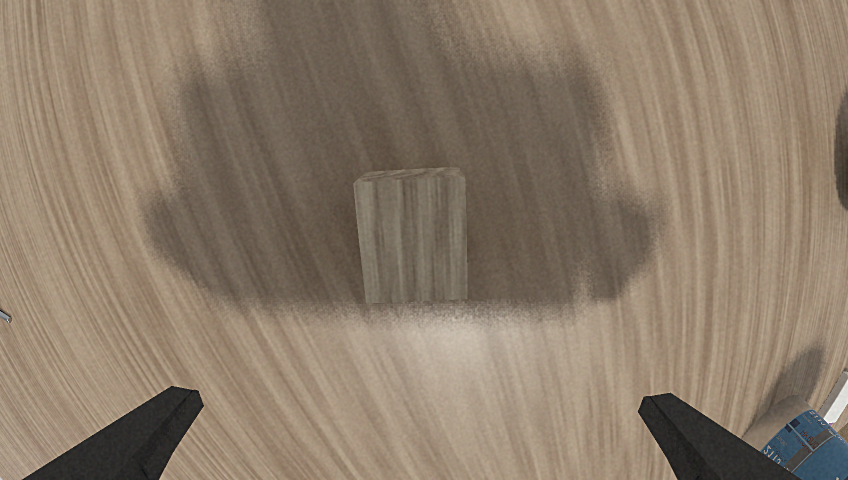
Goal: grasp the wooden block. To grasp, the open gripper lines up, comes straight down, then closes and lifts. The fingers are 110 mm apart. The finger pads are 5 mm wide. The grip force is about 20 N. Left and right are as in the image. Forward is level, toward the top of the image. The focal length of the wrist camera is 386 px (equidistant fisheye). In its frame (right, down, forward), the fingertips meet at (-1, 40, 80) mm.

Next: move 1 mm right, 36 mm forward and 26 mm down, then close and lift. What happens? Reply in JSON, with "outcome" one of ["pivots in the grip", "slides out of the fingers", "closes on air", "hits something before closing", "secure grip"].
{"outcome": "secure grip"}
